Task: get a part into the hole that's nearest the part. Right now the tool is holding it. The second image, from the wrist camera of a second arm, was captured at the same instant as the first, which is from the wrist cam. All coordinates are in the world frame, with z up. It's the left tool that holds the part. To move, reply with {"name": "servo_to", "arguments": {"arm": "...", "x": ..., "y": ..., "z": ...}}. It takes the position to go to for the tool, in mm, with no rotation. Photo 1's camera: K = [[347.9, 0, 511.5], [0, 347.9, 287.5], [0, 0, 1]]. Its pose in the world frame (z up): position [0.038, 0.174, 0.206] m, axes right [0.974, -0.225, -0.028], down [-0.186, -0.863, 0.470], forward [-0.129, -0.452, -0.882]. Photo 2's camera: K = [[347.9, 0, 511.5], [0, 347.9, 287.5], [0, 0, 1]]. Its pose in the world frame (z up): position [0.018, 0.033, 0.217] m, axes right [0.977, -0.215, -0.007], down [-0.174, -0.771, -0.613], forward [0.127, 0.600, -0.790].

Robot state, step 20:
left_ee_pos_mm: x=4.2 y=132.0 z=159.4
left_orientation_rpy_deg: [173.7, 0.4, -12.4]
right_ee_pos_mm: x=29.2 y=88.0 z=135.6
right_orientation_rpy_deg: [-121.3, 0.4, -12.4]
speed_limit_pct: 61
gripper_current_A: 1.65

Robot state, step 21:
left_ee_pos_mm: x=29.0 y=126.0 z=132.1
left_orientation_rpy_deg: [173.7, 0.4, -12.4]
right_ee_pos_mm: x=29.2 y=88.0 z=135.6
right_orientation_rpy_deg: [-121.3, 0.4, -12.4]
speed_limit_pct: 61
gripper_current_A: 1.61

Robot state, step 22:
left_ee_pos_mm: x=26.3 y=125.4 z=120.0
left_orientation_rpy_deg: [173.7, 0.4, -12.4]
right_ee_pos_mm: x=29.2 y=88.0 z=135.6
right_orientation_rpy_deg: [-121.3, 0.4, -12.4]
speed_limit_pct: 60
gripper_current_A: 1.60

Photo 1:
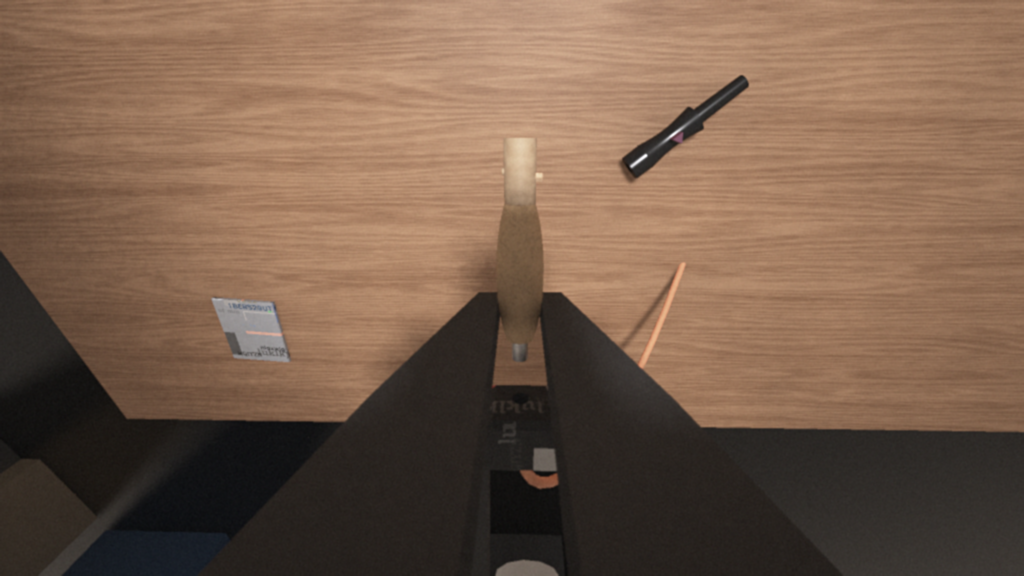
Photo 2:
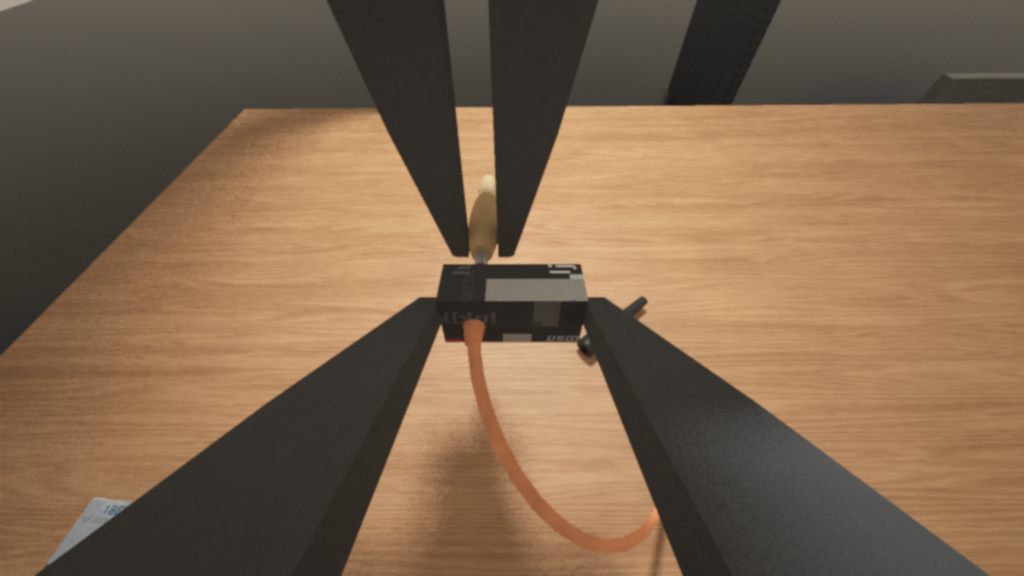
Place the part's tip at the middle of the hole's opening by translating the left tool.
{"name": "servo_to", "arguments": {"arm": "left", "x": 24.1, "y": 114.3, "z": 124.3}}

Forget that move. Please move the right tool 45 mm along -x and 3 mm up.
{"name": "servo_to", "arguments": {"arm": "right", "x": -15.8, "y": 88.0, "z": 138.6}}
